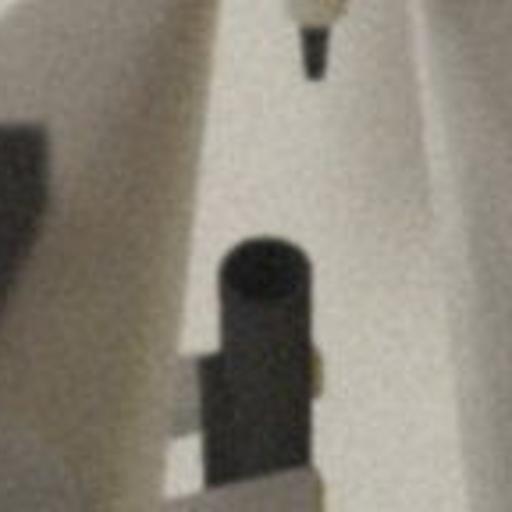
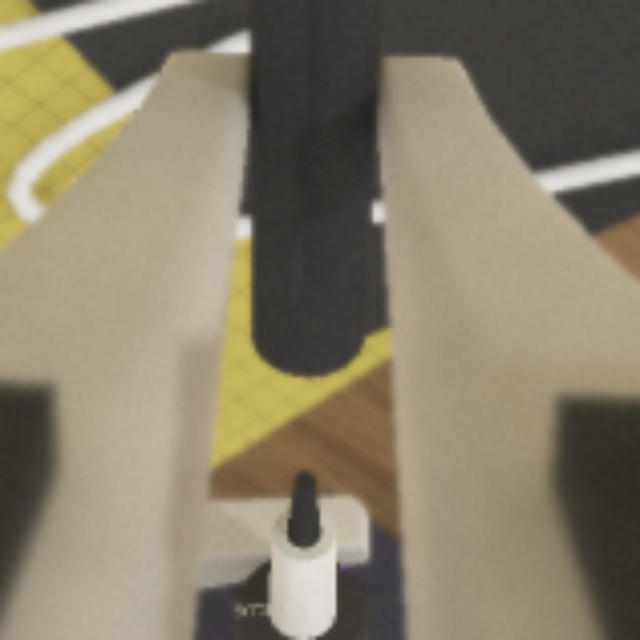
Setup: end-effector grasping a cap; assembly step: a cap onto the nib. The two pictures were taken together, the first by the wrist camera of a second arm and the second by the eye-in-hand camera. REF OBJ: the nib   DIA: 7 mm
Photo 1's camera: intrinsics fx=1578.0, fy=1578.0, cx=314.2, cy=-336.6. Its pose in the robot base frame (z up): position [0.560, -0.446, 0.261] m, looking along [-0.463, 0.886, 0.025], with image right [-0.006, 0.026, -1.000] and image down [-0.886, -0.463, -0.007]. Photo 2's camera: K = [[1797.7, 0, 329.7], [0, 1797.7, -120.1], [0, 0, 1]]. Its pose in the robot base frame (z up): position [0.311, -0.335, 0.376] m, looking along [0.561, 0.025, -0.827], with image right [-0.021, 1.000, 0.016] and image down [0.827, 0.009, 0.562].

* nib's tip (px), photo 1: (314, 74)
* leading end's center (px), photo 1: (265, 271)
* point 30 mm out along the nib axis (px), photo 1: (314, 297)
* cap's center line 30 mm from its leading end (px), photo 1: (268, 462)
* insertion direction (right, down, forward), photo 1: [0.00, -0.89, -0.46]
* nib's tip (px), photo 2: (305, 479)
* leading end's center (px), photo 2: (308, 334)
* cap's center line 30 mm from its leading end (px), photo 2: (314, 67)
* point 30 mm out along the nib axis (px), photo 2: (309, 260)
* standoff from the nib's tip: 26.3 mm
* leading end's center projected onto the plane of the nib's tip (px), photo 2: (304, 524)
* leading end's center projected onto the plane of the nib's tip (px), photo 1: (261, 74)
